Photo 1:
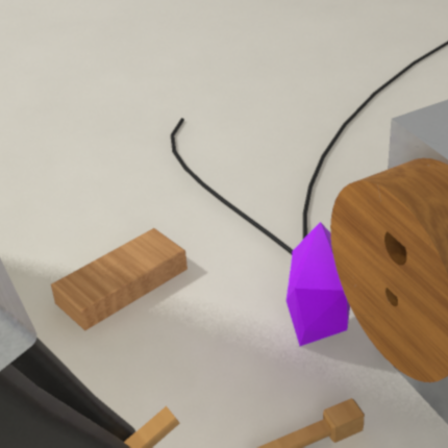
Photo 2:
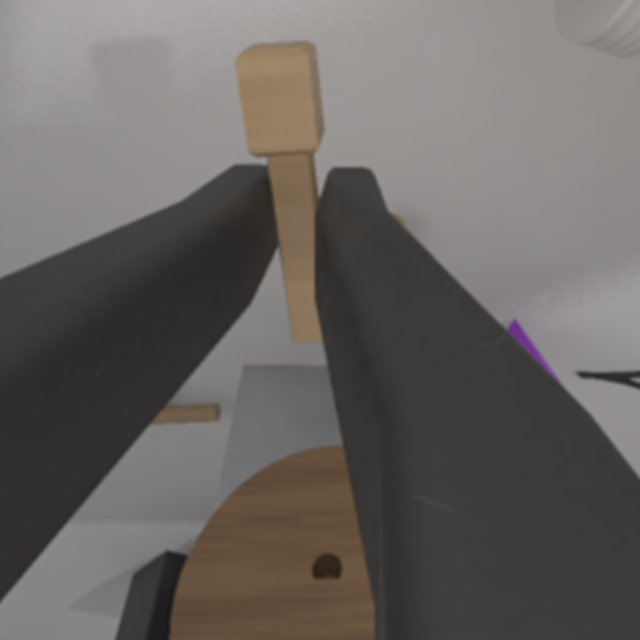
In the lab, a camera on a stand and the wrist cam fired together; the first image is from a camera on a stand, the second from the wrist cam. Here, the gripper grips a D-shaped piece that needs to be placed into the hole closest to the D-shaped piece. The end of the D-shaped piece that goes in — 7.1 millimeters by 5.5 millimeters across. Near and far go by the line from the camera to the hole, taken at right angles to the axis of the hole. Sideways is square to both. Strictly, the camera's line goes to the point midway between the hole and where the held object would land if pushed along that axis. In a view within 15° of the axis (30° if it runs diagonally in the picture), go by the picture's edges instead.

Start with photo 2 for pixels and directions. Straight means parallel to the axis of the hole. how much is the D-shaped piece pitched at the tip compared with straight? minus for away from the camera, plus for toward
+20.0°
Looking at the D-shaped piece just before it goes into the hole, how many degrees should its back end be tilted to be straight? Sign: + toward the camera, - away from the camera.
+20.0°
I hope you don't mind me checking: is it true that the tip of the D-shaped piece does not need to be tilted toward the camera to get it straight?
Yes
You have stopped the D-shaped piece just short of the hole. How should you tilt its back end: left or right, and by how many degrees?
Right, 2.7°
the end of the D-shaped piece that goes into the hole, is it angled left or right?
right
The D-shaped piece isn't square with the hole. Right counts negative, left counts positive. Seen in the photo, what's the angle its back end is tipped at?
2.7°
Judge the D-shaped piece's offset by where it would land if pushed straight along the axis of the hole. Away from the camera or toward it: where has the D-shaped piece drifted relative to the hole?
Away from it
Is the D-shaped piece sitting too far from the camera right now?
Yes
